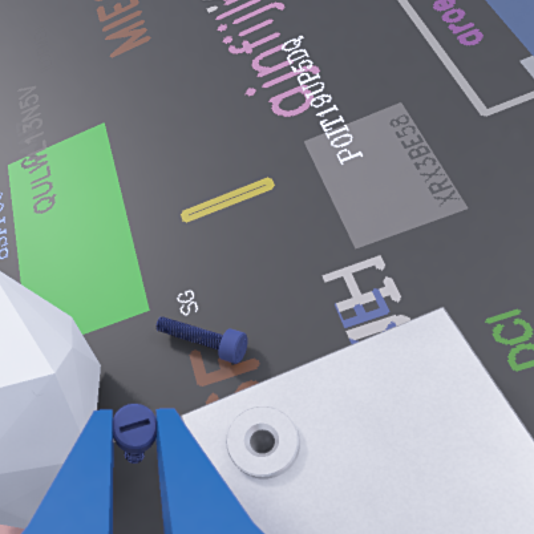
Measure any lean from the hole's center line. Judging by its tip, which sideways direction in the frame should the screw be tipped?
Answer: Right

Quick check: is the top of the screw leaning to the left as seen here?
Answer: No.

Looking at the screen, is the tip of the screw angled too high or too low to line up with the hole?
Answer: Too high

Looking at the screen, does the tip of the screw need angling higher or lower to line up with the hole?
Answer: Lower

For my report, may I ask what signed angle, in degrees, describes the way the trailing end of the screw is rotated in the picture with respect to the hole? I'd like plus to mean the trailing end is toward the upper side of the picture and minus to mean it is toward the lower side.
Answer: -6°

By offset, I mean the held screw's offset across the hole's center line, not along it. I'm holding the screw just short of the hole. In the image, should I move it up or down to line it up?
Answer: up

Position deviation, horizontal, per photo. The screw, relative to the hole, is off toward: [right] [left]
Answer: Left

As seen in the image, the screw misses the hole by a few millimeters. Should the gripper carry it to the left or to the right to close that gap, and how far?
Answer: To the right, 29.5 mm

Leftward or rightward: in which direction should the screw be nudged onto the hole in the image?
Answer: Rightward
